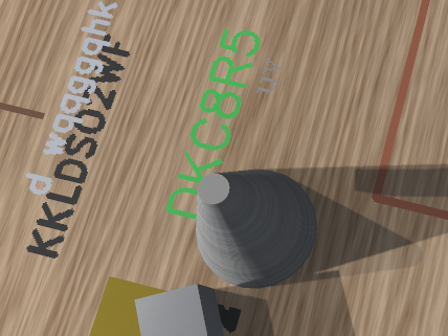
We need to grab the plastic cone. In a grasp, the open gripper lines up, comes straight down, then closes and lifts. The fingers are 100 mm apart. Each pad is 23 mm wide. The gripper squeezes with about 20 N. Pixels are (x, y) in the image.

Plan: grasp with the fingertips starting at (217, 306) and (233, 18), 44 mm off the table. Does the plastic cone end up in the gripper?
Yes.
